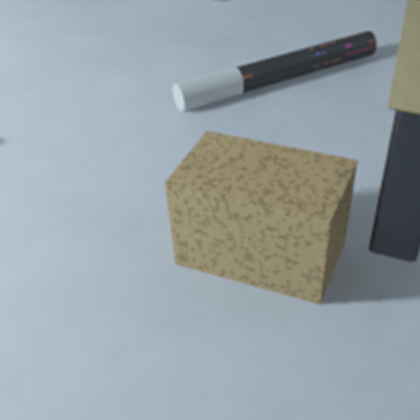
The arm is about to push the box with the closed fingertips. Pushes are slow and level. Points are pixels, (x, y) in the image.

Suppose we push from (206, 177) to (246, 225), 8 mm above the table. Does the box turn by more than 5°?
Yes
